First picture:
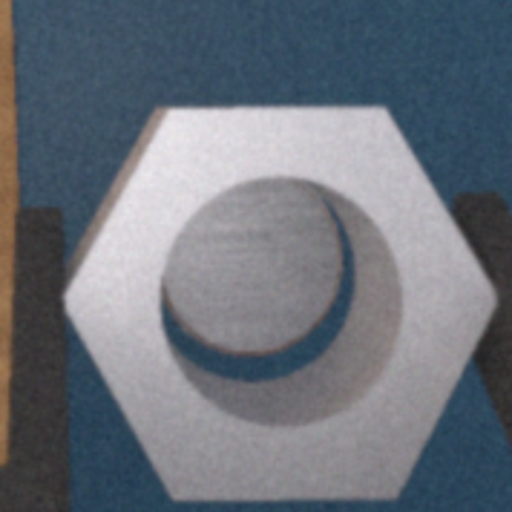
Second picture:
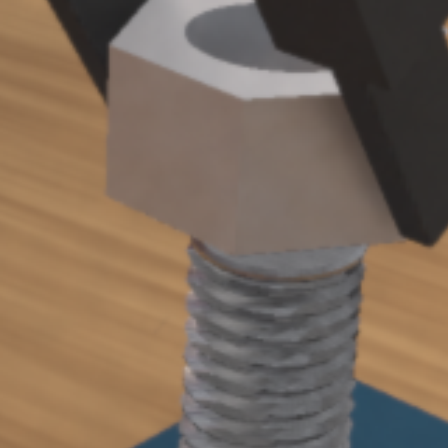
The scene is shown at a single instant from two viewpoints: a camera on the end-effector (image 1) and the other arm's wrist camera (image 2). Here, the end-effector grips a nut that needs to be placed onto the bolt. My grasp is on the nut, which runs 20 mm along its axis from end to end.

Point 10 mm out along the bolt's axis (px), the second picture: (283, 161)
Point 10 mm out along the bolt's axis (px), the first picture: (263, 271)
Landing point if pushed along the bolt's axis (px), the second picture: (270, 230)
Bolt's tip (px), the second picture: (278, 231)
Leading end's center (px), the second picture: (273, 184)
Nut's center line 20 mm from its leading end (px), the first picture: (280, 299)

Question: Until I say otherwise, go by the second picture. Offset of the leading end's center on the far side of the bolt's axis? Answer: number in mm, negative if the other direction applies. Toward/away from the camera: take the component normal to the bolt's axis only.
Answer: +0.1

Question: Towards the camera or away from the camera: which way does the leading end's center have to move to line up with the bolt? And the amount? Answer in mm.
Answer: Towards, 0.1 mm
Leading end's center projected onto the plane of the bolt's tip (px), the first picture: (243, 265)
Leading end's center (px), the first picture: (251, 273)
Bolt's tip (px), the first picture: (250, 260)
